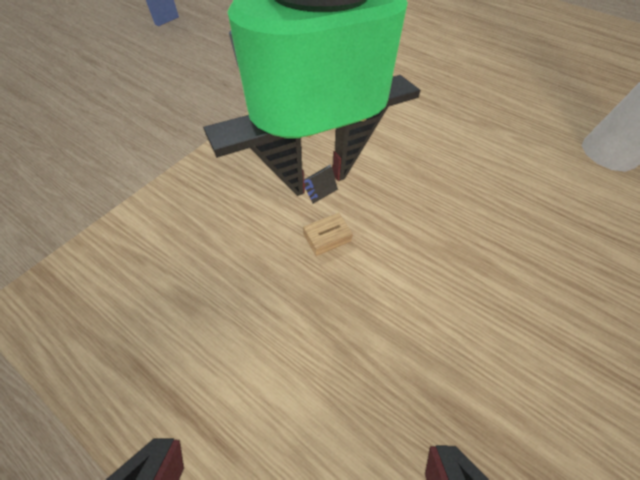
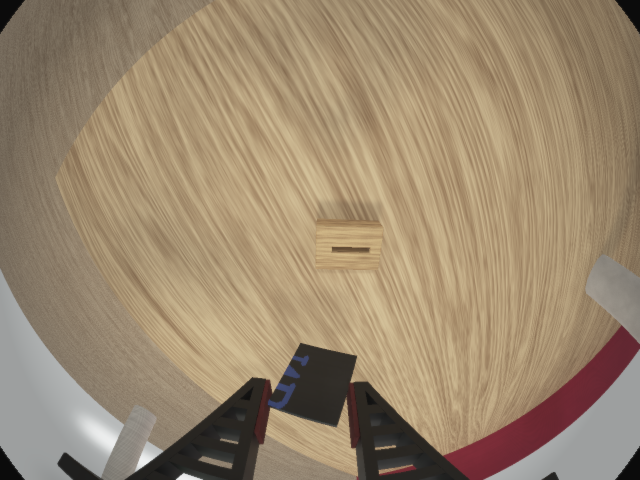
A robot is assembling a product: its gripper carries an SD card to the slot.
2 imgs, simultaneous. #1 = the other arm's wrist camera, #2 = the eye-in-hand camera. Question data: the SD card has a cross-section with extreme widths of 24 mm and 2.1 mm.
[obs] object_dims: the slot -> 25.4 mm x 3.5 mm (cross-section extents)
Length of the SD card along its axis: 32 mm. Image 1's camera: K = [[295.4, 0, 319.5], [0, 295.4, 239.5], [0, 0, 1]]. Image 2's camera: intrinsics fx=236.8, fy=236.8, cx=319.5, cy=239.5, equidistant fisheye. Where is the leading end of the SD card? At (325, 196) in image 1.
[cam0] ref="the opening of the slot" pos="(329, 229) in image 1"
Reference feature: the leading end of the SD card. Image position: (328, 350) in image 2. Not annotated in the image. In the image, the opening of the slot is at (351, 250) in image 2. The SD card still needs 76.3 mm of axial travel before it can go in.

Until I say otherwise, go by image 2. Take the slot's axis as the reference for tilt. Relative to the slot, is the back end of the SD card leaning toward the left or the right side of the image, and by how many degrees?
Toward the left side, 17 degrees
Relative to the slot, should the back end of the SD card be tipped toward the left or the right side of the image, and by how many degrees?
Toward the right side, 17 degrees
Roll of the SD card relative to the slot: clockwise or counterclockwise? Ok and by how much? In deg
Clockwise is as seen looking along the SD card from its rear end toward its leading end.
0 degrees
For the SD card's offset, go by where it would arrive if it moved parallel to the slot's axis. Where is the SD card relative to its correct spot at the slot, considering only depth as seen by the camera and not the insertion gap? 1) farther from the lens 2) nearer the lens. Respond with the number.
1
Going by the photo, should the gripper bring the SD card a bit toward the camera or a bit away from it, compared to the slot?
A bit toward the camera, 8.3 mm.
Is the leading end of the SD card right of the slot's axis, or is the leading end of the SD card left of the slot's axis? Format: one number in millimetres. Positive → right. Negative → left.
-18.2
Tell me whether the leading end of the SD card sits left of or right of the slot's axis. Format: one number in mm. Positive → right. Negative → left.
-18.2
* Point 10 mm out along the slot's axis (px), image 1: (330, 224)
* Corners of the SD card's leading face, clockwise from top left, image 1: (311, 202), (337, 187), (338, 189), (312, 204)
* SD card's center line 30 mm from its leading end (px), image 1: (316, 174)
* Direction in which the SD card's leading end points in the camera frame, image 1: [0.21, 0.38, 0.90]
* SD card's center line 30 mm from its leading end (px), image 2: (302, 412)
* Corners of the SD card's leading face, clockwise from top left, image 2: (300, 342), (357, 355), (356, 358), (300, 345)
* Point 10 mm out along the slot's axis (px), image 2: (352, 256)
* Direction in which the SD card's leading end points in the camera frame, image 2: [0.30, -0.36, 0.89]
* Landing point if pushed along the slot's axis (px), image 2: (325, 264)
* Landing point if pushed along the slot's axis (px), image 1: (320, 243)
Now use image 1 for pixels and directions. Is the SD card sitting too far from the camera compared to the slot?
No
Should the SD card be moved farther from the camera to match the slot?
Yes
